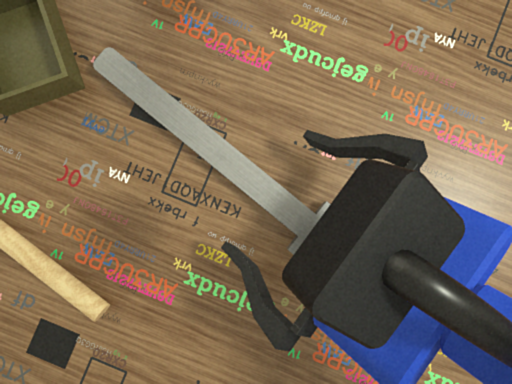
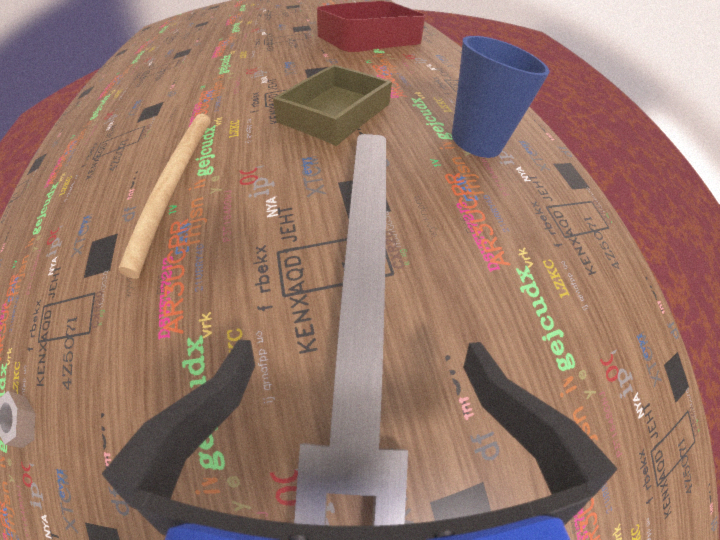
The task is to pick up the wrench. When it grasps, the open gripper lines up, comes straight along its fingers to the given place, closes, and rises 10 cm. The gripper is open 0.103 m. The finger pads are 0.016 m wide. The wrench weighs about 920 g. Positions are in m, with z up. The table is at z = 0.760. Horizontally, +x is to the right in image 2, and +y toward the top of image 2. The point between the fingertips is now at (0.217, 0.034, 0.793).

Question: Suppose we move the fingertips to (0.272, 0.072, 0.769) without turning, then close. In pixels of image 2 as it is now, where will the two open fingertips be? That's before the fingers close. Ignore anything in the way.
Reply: (364, 304) and (521, 303)

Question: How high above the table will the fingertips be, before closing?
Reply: 0.009 m

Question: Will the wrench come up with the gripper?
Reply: No.

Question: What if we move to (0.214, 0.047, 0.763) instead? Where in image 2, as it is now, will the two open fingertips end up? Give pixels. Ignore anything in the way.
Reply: (264, 344) and (439, 347)
